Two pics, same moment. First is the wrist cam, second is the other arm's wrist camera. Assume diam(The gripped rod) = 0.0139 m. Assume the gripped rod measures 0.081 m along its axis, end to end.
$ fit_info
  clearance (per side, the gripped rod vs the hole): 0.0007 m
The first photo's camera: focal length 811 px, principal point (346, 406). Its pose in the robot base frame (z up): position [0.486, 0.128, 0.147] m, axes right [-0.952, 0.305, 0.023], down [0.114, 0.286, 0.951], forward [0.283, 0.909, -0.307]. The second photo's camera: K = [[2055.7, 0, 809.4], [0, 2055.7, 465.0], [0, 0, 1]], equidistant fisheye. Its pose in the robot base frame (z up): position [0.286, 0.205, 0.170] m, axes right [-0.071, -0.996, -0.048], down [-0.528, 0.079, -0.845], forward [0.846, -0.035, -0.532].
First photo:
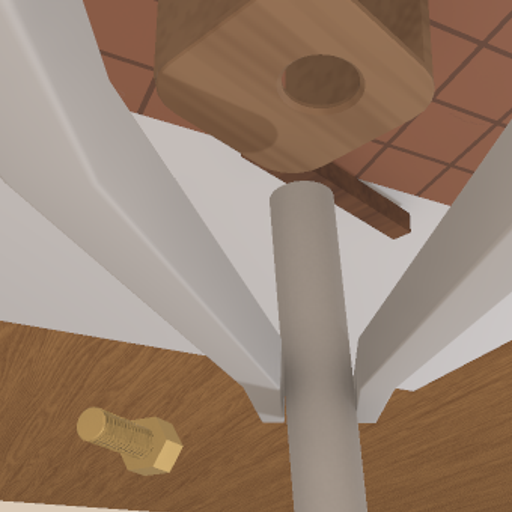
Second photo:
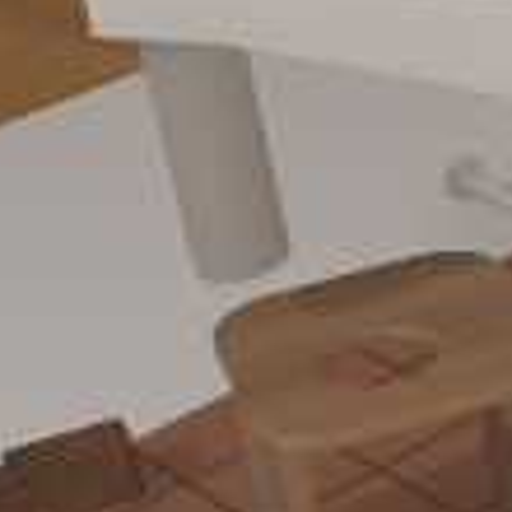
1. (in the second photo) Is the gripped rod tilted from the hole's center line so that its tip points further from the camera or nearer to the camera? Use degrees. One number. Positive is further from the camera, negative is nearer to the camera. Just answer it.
4
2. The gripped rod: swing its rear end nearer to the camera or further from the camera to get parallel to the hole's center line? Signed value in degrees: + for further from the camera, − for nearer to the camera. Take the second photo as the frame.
4
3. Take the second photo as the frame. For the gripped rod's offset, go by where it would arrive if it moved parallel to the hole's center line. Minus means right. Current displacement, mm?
16.5 mm
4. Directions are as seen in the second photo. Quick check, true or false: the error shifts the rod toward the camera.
False
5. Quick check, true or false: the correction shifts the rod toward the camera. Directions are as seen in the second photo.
True
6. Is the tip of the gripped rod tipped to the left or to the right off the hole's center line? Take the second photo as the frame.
right
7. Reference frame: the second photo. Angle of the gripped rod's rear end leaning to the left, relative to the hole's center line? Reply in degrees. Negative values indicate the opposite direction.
2
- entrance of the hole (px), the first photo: (320, 86)
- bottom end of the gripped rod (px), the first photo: (301, 199)
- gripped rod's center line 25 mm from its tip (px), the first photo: (311, 304)
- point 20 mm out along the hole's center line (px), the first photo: (322, 175)
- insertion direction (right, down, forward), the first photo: [-0.02, -0.95, 0.31]
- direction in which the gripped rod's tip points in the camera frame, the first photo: [-0.10, -0.95, 0.30]
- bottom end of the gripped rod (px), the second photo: (242, 257)
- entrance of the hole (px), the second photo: (382, 355)
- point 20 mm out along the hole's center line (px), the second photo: (359, 221)
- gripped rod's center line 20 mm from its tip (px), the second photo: (211, 129)
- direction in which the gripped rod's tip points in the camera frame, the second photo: [0.07, 0.80, 0.59]
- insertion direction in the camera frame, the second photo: [0.05, 0.85, 0.53]
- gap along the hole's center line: 11.1 mm
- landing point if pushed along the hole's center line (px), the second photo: (256, 328)
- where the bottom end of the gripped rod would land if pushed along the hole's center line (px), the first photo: (301, 155)
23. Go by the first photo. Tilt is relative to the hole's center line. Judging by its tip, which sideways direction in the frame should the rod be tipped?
Right
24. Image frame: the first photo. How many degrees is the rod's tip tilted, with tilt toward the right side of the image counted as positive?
-4°
